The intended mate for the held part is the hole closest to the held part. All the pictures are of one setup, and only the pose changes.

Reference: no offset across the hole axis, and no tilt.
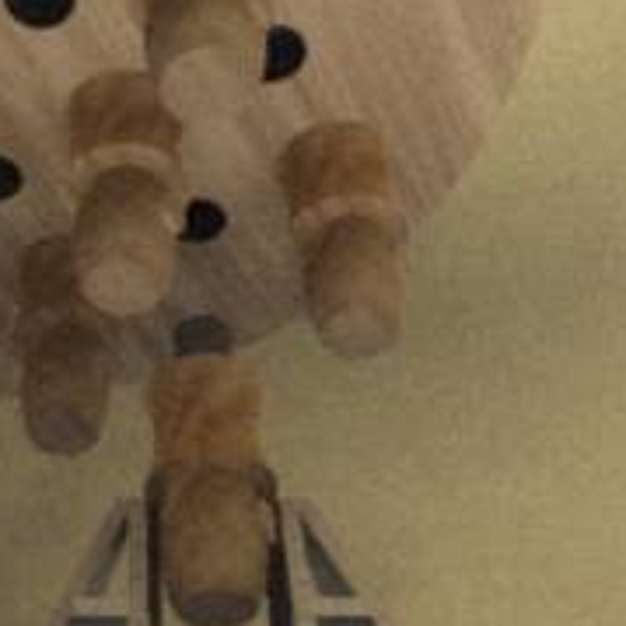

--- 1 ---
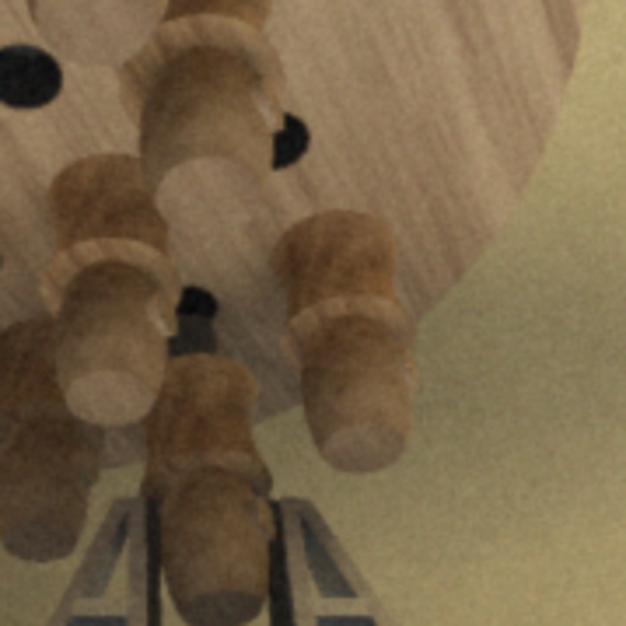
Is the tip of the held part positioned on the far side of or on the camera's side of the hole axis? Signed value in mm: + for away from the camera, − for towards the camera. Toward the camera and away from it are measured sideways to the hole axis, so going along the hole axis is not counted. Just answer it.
0
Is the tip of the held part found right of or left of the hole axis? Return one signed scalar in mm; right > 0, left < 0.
0
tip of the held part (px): (185, 333)
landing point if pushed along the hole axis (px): (184, 310)

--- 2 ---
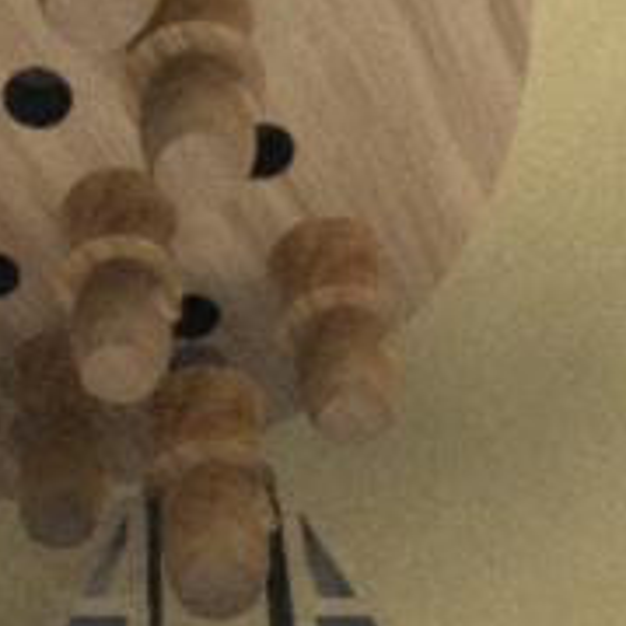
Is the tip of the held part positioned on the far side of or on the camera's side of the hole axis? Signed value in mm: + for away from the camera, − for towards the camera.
-3
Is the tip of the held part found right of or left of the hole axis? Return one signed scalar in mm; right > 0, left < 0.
0
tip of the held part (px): (196, 366)
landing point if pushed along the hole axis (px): (191, 299)

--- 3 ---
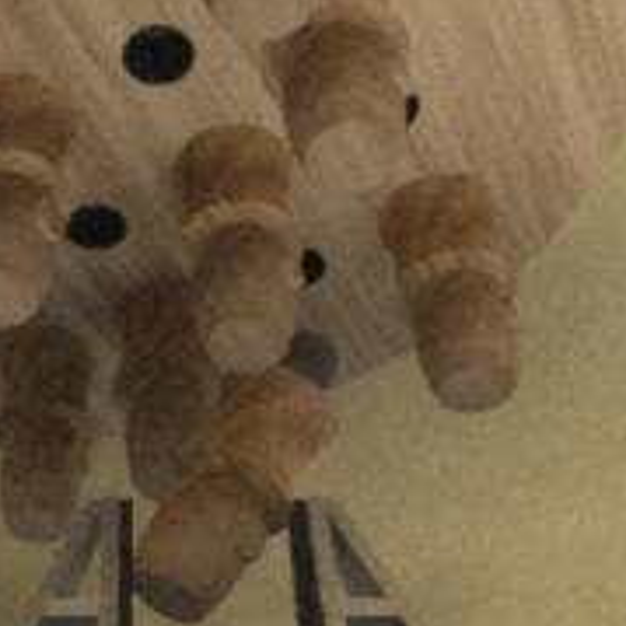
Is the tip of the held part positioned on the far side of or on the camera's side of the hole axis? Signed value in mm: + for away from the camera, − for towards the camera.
-5
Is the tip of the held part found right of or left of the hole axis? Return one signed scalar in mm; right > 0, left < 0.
1
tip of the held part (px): (311, 351)
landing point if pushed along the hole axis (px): (297, 241)

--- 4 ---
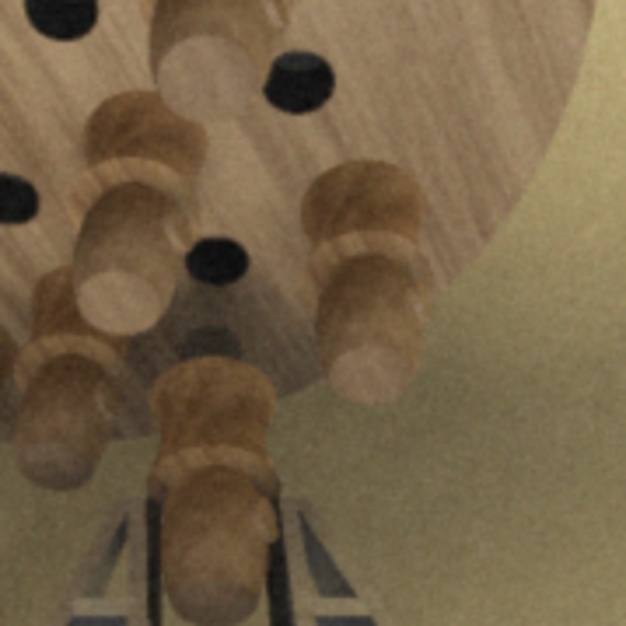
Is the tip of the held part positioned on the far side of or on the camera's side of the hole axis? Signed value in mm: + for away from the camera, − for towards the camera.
4
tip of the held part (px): (212, 345)
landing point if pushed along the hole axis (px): (216, 287)

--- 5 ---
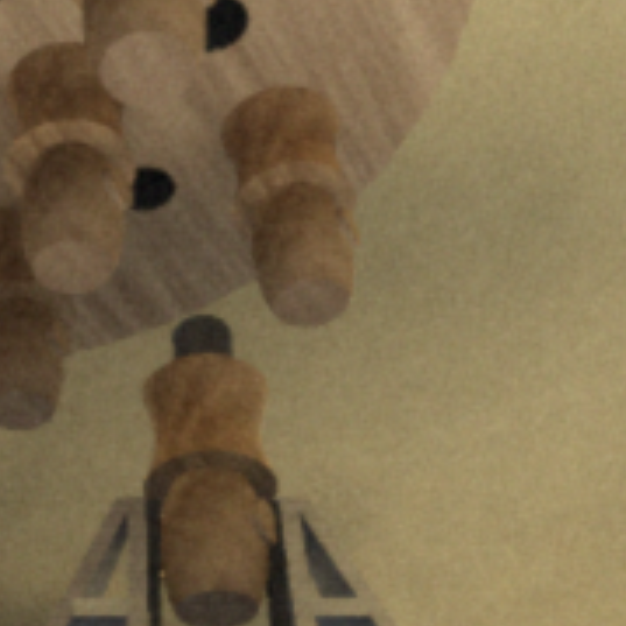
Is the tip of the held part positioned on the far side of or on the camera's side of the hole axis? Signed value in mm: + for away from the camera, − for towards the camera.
2
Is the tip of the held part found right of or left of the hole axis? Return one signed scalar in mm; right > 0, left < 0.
5
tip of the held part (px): (201, 333)
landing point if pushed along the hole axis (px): (187, 197)

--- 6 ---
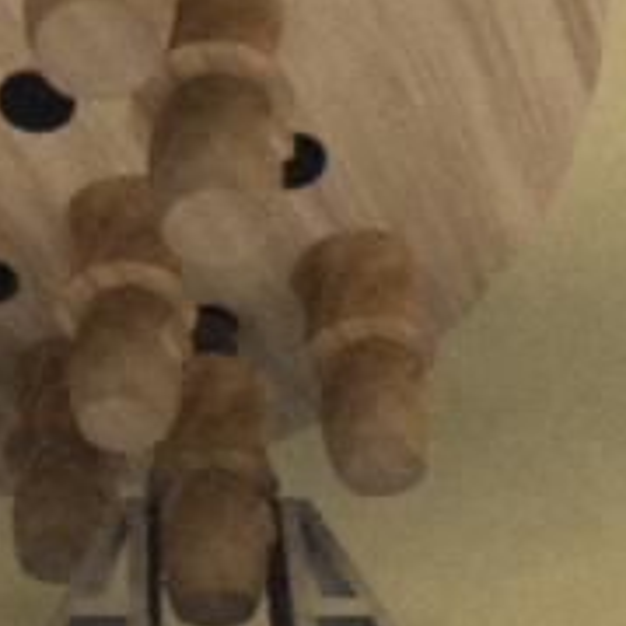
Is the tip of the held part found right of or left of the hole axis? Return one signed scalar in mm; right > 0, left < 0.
0
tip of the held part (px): (206, 334)
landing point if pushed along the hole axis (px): (206, 326)

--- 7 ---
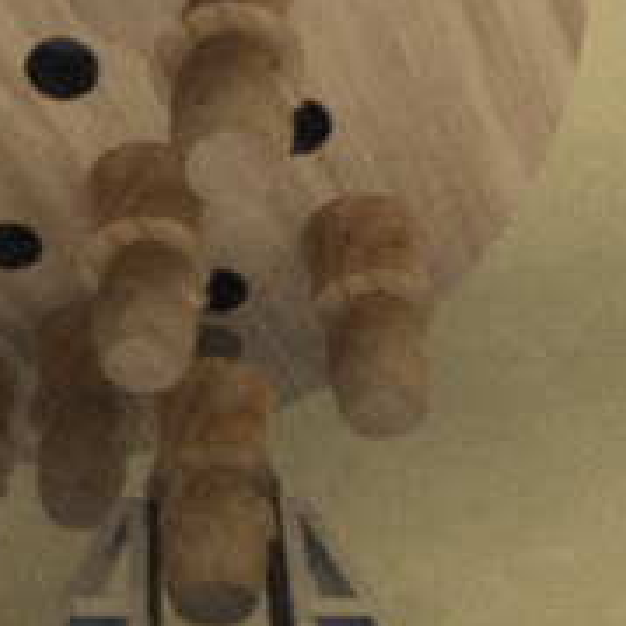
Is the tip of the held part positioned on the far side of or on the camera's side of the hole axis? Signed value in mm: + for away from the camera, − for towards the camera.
-2
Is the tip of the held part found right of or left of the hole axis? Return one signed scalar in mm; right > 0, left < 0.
-1
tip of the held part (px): (211, 344)
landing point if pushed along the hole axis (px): (208, 280)
